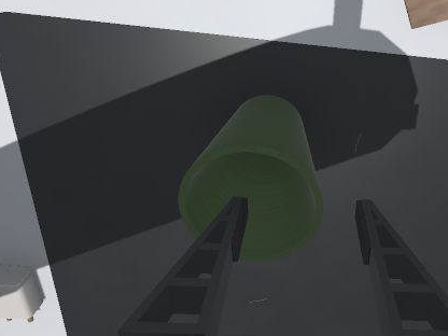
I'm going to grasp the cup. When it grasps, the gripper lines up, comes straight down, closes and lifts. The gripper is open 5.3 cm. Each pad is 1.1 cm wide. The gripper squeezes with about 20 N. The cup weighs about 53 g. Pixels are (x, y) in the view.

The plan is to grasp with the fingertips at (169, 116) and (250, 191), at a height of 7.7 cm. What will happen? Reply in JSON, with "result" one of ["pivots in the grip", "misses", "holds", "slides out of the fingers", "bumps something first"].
{"result": "holds"}
